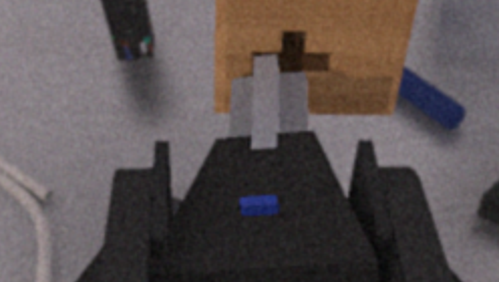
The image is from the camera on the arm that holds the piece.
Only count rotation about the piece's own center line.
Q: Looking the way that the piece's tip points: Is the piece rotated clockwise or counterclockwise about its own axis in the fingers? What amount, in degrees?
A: Counterclockwise, 10 degrees
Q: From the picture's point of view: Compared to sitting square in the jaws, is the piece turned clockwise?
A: No
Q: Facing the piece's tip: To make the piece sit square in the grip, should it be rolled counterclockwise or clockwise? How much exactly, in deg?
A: Counterclockwise, 10 degrees
